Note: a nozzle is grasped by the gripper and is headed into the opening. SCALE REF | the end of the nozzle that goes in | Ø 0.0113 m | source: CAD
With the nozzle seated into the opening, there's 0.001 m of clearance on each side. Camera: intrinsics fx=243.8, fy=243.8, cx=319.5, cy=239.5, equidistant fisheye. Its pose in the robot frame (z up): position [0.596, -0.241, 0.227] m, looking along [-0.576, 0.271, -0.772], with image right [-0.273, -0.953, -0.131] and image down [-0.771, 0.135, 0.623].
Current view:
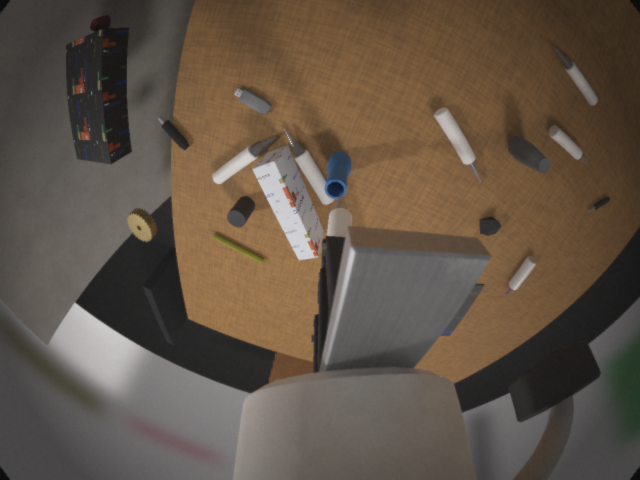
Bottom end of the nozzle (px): x=341, y=193
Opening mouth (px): x=335, y=189
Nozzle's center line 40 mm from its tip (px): x=340, y=227
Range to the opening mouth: 18.7 cm
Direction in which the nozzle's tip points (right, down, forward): [0.09, -0.67, 0.74]
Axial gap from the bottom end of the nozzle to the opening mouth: 5 mm
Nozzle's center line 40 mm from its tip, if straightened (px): x=337, y=224
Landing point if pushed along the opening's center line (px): x=341, y=190

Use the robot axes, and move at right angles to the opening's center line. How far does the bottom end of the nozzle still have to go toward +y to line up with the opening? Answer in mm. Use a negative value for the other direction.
5

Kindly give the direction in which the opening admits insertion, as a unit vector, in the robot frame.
[0.00, 0.00, -1.00]

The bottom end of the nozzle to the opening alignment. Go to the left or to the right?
Left

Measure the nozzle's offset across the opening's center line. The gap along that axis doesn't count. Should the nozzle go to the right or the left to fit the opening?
It should go to the left.

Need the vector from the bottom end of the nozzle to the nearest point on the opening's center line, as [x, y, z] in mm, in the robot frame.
[1.7, 4.5, 0.0]

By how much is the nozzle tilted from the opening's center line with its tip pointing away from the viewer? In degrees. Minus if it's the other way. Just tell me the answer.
-3

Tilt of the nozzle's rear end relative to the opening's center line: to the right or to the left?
Right

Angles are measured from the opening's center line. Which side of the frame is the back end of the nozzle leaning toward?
Right
